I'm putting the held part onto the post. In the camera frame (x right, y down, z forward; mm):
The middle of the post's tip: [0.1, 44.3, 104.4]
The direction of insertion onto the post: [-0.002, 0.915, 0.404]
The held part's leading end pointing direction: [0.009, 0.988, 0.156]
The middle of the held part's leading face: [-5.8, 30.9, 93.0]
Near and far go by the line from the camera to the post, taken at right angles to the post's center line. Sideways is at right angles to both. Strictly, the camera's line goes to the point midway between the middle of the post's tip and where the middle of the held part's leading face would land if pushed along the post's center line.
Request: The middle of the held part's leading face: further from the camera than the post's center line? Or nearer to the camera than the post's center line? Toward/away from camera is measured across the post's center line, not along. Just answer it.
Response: Nearer
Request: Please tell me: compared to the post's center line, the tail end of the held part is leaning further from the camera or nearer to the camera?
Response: Further
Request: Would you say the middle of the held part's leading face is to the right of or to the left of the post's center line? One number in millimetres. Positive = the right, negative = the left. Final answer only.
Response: -6.0
